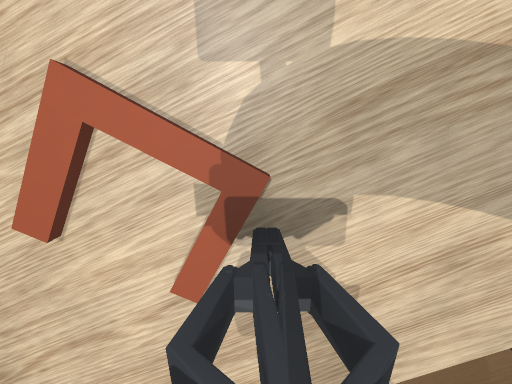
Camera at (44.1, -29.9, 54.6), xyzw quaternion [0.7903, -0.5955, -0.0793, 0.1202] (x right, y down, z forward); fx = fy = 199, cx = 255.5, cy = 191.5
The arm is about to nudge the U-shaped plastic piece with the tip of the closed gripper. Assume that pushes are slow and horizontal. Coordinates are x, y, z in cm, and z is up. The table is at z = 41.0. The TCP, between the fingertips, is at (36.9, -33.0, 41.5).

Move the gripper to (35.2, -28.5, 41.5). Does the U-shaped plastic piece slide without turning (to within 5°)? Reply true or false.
false

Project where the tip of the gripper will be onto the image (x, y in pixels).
(202, 248)

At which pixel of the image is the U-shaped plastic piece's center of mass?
(148, 185)
